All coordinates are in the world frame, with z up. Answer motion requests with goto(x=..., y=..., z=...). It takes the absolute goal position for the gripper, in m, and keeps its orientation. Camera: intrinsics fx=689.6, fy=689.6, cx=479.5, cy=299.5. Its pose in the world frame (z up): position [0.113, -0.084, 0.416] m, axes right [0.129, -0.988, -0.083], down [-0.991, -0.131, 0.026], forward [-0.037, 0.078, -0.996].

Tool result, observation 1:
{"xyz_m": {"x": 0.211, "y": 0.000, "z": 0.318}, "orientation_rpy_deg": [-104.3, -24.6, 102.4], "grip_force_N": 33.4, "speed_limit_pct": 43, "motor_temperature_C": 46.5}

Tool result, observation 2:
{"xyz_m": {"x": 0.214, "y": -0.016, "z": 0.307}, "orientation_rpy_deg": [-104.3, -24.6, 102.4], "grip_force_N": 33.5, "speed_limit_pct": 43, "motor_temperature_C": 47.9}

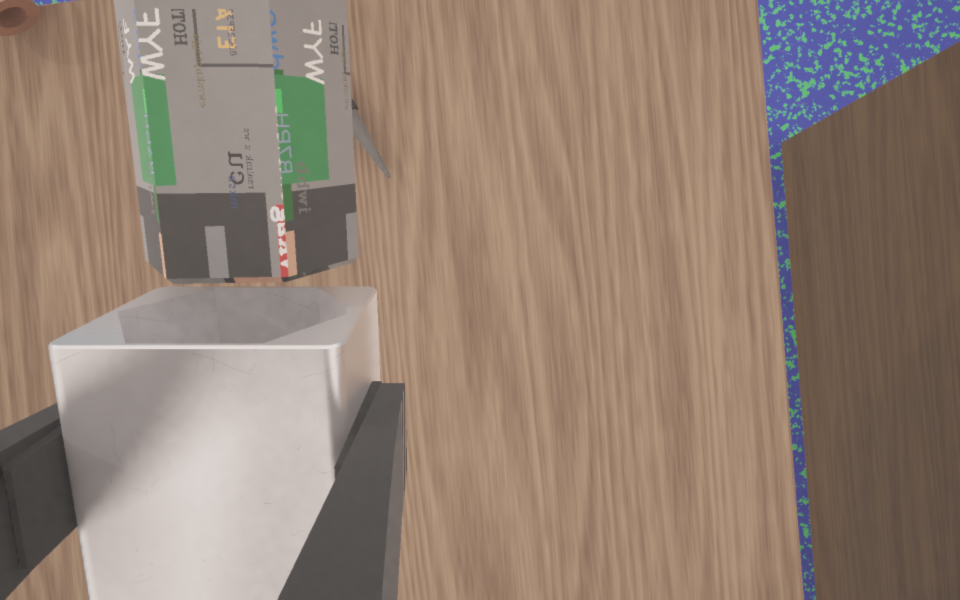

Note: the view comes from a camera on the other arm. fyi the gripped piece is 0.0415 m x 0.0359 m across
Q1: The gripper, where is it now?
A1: {"x": 0.214, "y": -0.016, "z": 0.307}
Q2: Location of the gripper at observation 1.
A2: {"x": 0.211, "y": 0.000, "z": 0.318}
